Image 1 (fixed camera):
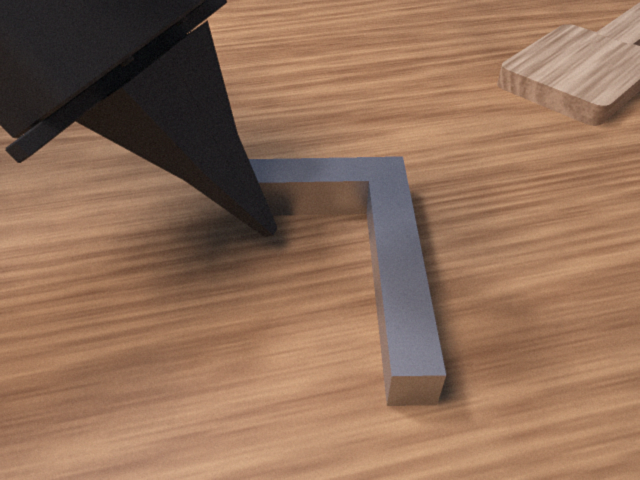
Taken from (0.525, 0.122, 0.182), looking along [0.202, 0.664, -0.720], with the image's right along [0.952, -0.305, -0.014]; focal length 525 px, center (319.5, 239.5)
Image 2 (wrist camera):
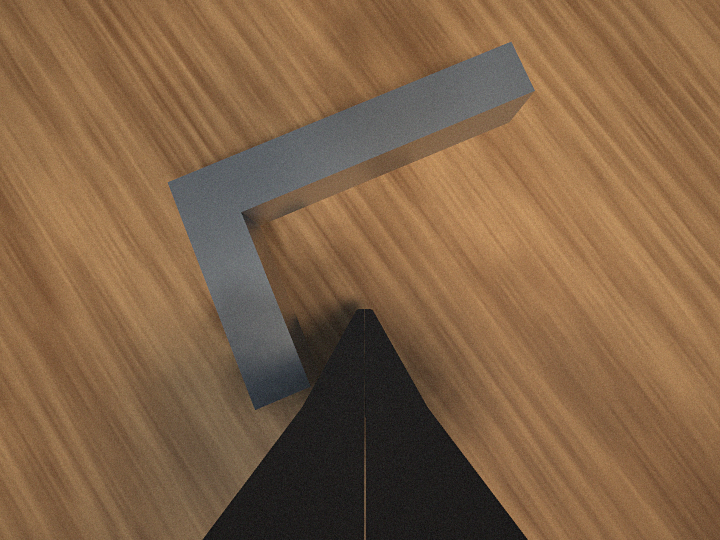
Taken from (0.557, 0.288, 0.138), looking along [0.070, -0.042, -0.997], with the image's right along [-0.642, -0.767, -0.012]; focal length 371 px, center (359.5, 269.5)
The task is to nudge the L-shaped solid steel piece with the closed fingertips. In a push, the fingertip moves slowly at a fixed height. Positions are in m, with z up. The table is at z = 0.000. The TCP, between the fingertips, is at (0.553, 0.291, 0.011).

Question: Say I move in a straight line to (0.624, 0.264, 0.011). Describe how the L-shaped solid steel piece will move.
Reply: It slides along with almost no turn.

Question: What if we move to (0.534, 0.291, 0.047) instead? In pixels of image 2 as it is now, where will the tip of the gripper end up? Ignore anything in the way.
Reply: (415, 380)

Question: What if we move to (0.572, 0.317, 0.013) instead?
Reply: (269, 320)
